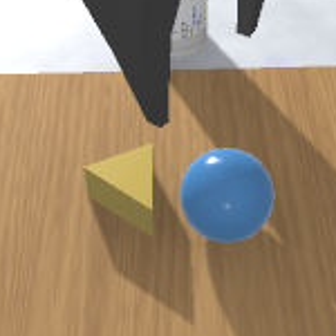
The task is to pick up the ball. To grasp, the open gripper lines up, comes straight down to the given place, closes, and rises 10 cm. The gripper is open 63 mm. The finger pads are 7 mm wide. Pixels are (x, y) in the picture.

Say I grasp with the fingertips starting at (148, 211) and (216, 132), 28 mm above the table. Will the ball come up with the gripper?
No.
